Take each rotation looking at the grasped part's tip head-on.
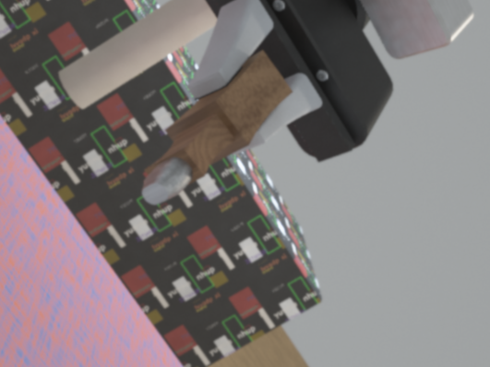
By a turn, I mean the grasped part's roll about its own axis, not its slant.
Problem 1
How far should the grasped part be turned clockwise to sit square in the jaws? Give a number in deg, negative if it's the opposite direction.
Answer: 5.4
